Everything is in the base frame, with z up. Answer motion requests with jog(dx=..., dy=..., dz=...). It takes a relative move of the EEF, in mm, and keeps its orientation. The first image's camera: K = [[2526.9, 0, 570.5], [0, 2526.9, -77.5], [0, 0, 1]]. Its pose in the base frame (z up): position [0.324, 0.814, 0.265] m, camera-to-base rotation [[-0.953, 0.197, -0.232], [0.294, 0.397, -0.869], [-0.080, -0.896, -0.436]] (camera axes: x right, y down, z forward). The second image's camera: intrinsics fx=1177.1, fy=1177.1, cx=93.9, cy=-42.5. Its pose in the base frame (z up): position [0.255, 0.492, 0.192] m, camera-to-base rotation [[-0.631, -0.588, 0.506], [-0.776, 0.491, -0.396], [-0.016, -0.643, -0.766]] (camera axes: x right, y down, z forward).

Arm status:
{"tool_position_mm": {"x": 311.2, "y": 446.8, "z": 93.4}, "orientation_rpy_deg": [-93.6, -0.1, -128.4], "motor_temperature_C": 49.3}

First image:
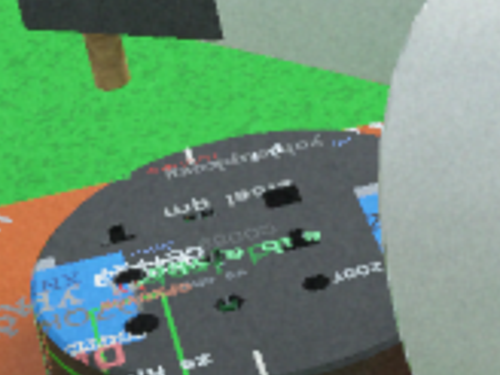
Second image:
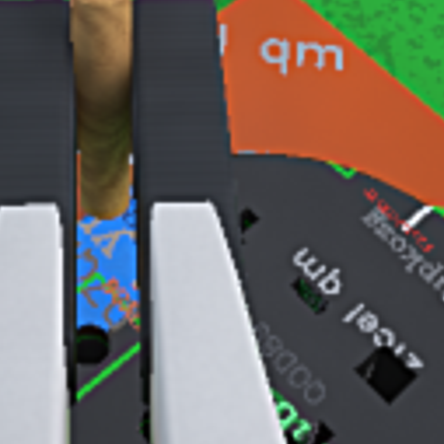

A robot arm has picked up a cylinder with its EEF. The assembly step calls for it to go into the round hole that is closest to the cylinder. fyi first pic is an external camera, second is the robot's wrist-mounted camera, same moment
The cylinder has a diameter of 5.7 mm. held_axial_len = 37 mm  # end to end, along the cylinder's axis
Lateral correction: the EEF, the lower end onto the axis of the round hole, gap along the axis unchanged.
jog(dx=2.6, dy=1.3, dz=0.0)
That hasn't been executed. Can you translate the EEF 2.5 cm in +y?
jog(dx=0.0, dy=25.0, dz=0.0)
